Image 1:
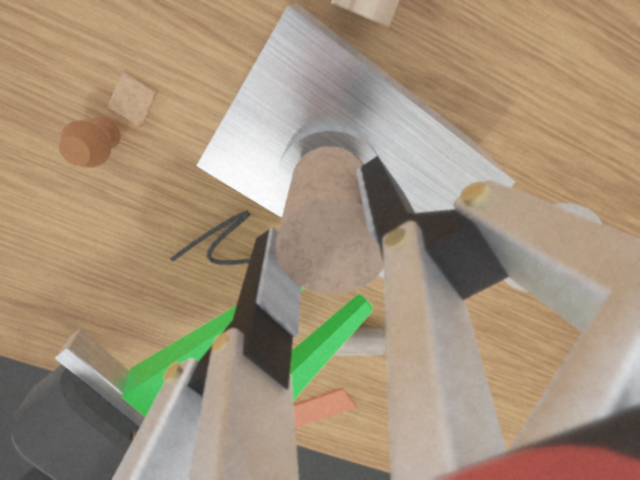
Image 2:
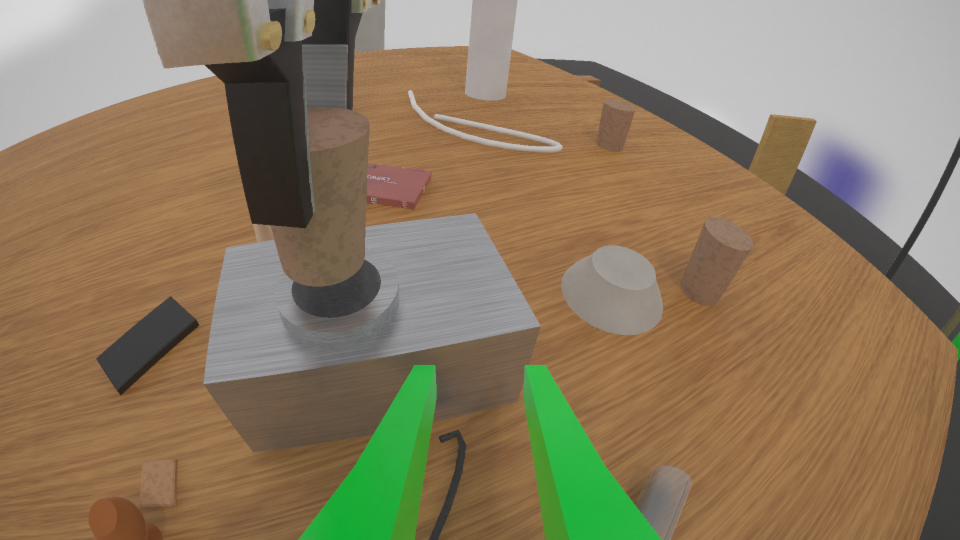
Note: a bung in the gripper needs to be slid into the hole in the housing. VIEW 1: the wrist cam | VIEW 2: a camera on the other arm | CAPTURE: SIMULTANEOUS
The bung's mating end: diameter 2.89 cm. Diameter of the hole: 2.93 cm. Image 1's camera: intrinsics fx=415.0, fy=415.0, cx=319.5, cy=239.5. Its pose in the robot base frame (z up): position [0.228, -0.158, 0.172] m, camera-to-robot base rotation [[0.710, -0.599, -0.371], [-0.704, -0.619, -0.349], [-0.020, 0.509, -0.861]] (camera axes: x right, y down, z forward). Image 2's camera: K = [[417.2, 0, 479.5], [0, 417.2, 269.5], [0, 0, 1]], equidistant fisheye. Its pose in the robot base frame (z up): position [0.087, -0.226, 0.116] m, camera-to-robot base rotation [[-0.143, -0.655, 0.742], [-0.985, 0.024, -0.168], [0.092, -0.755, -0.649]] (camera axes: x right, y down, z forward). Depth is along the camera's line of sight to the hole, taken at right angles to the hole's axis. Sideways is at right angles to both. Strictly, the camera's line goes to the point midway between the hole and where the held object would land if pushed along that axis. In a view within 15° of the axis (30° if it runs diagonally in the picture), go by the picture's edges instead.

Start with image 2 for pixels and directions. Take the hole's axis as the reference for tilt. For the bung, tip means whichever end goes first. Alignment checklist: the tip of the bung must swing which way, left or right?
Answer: right
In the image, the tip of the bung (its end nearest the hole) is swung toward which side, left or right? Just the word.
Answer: left
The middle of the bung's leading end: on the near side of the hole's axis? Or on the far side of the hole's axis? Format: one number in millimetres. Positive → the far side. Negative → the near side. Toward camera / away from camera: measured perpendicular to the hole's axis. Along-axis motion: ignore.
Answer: 3.6
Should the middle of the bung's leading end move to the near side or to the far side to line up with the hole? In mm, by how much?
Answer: Near side, 3.6 mm
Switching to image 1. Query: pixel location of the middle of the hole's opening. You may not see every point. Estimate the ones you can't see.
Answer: [329, 184]
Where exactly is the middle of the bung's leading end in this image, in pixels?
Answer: [329, 182]
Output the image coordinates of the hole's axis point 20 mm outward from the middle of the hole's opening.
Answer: [329, 207]
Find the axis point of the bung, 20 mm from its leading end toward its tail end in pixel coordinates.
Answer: [330, 209]
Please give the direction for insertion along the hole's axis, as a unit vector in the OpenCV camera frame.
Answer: [0.02, -0.51, 0.86]
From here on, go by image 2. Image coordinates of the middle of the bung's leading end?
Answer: [322, 257]
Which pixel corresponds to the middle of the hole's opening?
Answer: [335, 283]
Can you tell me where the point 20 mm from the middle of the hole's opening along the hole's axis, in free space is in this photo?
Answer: [327, 232]
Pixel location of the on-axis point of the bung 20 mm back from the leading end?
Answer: [316, 202]
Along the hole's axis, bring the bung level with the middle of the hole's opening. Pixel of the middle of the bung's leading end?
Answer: [326, 278]
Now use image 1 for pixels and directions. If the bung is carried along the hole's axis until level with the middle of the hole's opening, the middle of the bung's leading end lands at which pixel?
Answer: [329, 173]
